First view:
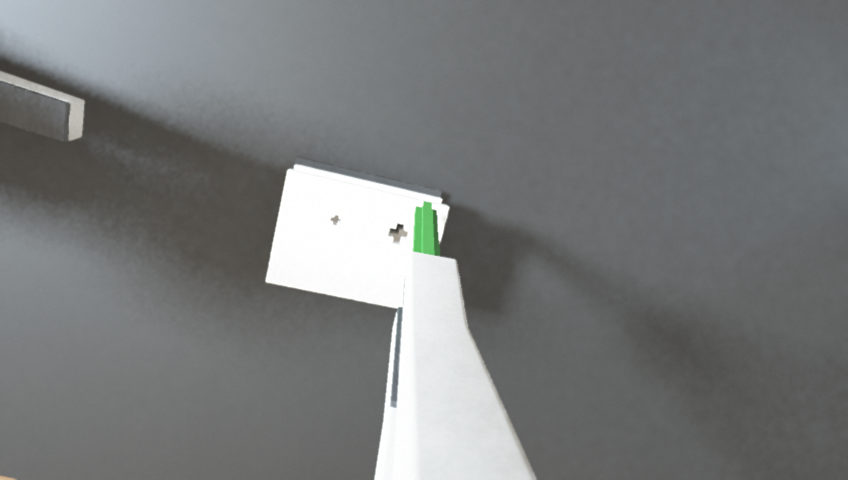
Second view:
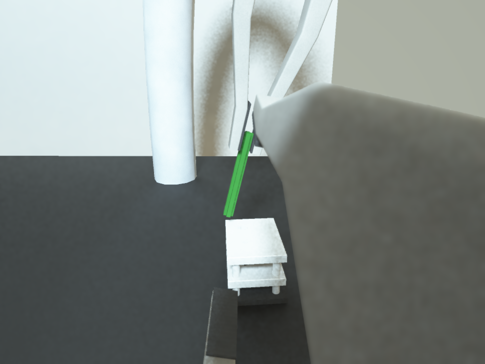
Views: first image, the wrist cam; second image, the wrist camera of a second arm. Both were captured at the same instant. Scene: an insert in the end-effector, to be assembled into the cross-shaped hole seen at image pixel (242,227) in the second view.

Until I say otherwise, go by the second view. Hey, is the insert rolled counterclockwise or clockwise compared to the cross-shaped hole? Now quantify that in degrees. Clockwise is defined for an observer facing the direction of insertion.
3° counterclockwise

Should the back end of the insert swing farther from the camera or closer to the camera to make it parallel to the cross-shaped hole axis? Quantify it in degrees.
2° farther

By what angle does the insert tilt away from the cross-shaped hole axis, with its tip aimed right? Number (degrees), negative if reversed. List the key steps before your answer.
Tip at (227, 214)
50 mm back along its center line: (243, 151)
If it were straight, that would be at (226, 149)
The difference has a component of 17.2 px right
At about 1.44 px/mm, that's 17.2 / 1.44 = 11.9 mm
Its back end leans asin(11.9 / 50) = 14° that way, so its tip points left
So: -14

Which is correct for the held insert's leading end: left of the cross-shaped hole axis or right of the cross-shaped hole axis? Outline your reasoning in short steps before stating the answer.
Tip at (227, 214), cross-shaped hole at (242, 227)
Gap along the axis ≈ 8.3 mm
Pushed straight in, it lands at (228, 224)
Its miss has a component of 14.3 px left
Scale that way ≈ 1.34 px/mm
Offset = 14.3 / 1.34 = 10.7 mm
So: left

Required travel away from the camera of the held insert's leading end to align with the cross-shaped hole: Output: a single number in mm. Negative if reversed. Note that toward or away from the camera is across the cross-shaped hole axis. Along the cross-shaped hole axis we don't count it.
-5.2
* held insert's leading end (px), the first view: (425, 211)
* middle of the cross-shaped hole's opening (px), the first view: (399, 234)
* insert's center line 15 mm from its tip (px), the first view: (425, 231)
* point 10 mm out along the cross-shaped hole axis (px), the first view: (400, 240)
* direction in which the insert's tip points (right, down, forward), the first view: [0.00, -0.43, 0.90]
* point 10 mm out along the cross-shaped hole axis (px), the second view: (242, 215)
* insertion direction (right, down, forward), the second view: [0.01, 0.94, 0.34]
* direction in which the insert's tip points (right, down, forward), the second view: [-0.23, 0.91, 0.35]
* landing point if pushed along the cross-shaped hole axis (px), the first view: (422, 207)

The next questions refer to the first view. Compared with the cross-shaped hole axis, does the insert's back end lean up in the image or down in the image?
down

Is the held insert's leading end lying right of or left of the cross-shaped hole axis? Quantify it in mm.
8.0 mm right

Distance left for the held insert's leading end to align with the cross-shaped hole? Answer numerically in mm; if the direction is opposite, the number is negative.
+8.0
